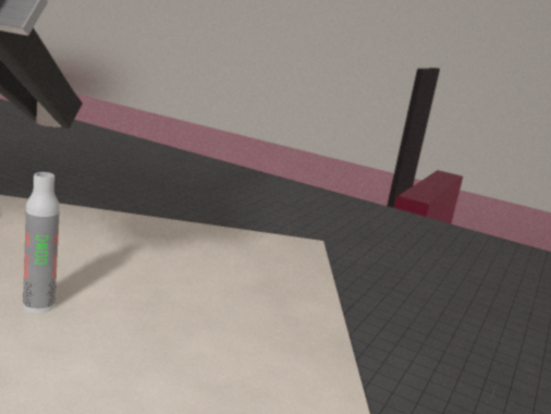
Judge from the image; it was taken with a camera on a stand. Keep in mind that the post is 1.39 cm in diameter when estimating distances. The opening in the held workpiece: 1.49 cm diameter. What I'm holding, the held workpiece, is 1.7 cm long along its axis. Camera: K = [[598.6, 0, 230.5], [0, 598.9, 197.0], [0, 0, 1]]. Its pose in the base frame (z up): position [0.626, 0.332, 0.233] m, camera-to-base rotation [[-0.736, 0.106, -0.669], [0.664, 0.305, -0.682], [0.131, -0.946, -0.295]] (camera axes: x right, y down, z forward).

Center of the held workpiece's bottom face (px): (51,123)
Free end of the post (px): (44,174)
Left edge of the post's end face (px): (34,174)
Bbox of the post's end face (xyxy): [34, 172, 54, 177]
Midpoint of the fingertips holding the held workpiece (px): (56,110)
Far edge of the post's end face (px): (44,172)
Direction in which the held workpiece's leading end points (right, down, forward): [-0.13, 0.95, 0.30]
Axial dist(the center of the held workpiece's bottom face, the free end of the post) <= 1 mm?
No
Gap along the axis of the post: 38.1 mm
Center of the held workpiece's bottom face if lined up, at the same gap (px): (46,122)
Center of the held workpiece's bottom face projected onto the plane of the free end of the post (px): (49,176)
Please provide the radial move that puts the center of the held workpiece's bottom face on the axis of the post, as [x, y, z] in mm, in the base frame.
[2.1, -3.6, 0.0]
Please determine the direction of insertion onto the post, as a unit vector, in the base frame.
[0.00, 0.00, -1.00]
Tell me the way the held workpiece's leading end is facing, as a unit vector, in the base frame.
[0.00, 0.00, -1.00]
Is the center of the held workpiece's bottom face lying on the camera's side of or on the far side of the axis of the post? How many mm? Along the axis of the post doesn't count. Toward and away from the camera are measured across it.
Unclear from this view: somewhere between 10.0 mm to the camera's side and 2.0 mm to the far side. I'd look again from closer, or from another side.
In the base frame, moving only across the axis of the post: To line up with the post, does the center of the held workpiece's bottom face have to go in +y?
No
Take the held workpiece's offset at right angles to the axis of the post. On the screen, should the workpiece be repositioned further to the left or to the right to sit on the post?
It should be repositioned further to the left.
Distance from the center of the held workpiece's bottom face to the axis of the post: 4.2 mm
